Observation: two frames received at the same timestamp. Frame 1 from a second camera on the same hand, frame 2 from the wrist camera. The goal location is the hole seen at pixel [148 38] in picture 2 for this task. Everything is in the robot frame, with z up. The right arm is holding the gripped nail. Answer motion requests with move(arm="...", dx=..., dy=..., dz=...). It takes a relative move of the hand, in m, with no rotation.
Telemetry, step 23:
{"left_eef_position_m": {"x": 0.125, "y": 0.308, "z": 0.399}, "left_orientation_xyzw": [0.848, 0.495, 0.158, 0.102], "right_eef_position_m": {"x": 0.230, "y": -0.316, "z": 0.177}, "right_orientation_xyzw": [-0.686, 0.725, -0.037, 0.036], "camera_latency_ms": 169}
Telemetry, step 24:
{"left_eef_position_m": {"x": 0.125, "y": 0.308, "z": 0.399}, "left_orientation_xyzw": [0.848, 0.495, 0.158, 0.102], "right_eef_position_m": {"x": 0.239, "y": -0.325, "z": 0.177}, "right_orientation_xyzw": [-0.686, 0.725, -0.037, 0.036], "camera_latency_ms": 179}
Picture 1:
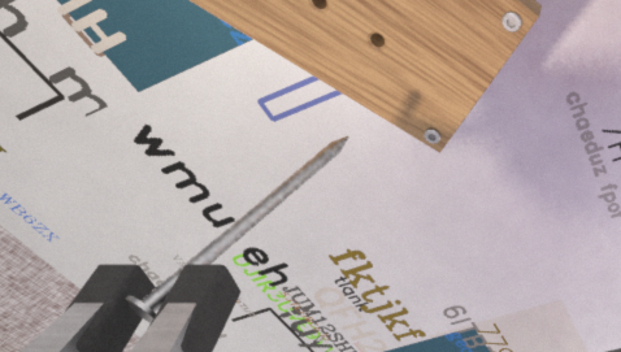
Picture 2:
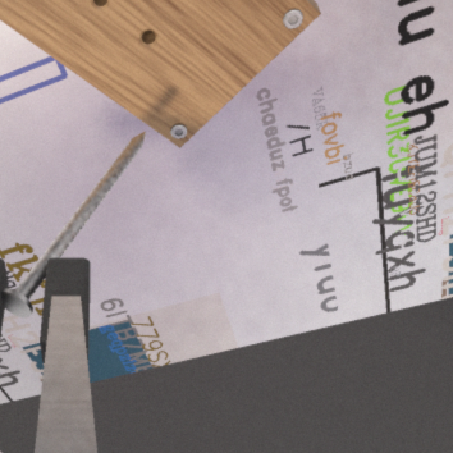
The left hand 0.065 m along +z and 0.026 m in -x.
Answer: move(arm="left", dx=-0.026, dy=0.000, dz=0.065)
